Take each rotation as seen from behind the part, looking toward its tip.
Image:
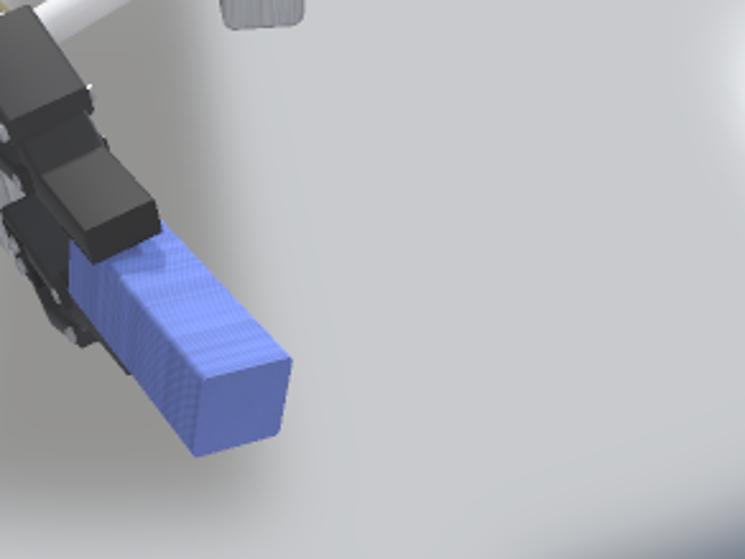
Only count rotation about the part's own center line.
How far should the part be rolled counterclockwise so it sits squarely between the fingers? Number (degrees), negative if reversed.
-16.9
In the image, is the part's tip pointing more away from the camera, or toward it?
toward
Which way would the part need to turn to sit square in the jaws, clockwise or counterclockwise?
clockwise
